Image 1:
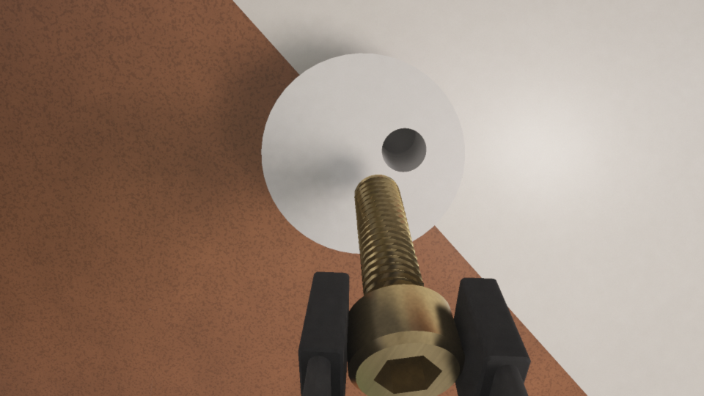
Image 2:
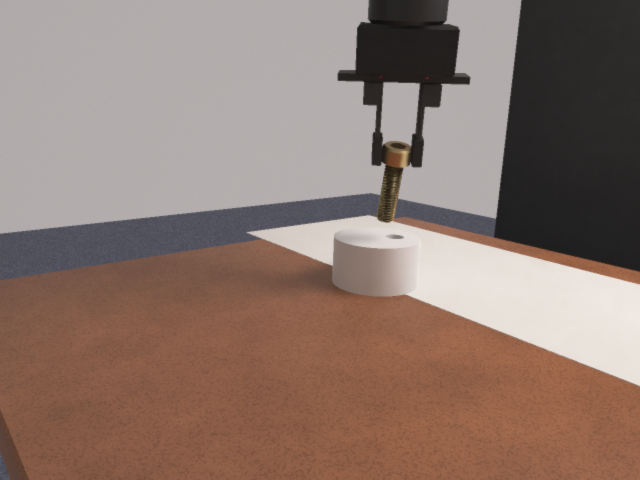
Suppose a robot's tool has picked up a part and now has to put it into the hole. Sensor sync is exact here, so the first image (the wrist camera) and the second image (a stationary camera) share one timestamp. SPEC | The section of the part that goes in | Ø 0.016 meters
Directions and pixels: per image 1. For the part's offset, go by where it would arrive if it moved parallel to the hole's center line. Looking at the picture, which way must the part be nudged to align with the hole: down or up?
Up
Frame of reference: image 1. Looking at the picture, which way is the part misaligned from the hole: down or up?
Down
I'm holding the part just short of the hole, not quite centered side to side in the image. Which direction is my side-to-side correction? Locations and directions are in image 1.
Rightward.
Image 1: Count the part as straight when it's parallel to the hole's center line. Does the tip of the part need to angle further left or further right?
Further right
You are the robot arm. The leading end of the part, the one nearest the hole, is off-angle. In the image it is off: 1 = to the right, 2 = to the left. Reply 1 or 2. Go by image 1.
2
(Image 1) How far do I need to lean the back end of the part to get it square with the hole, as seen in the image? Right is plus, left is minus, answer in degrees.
-5°
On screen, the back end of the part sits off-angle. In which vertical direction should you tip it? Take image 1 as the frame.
Up
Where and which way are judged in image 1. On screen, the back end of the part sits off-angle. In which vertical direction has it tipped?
Down
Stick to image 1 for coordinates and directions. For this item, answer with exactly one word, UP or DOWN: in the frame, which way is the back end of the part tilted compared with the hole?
DOWN
